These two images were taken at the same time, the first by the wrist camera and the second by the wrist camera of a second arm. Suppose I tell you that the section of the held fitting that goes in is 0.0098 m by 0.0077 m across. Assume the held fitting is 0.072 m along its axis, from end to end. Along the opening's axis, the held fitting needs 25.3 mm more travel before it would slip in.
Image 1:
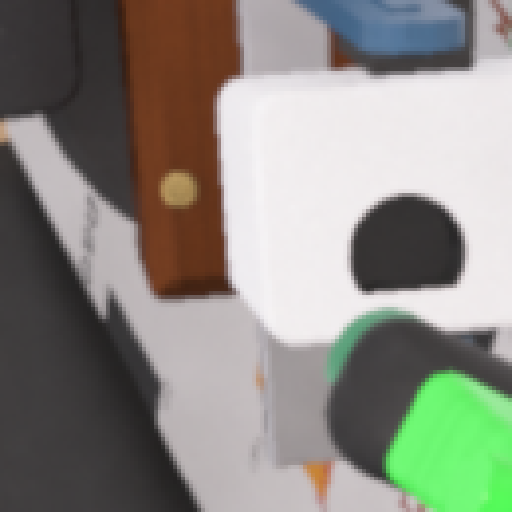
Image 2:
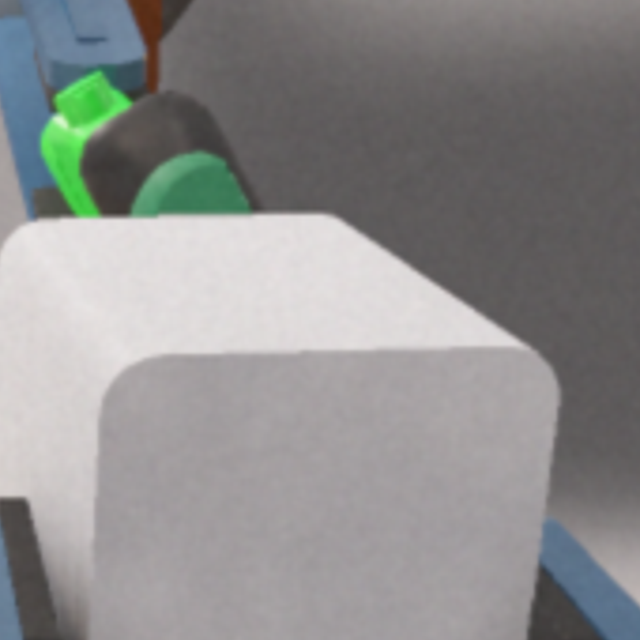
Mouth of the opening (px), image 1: [407, 254]
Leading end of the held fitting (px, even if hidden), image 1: [383, 366]
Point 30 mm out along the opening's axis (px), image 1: [476, 299]
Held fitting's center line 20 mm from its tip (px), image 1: [462, 432]
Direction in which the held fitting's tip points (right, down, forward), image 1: [-0.27, -0.34, 0.90]
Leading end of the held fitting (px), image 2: [217, 228]
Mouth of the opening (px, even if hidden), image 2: [226, 421]
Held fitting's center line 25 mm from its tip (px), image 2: [165, 199]
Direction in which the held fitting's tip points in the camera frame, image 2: [0.01, 0.27, -0.96]
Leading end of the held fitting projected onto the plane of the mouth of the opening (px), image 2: [320, 313]
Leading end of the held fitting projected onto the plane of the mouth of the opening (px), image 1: [336, 321]
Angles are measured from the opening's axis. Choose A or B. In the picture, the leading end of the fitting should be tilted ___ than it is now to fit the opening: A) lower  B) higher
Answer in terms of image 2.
A
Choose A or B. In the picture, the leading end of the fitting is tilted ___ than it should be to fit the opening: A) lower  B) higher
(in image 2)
B
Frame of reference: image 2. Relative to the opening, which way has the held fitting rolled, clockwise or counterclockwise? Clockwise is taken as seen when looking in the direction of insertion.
Clockwise
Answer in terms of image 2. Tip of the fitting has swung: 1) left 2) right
1
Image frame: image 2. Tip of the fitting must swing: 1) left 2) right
2
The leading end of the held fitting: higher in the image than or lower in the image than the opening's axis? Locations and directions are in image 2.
Higher
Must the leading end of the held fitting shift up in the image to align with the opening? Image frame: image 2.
No
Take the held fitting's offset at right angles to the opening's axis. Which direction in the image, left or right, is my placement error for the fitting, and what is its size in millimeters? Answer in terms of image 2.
Right, 5 mm
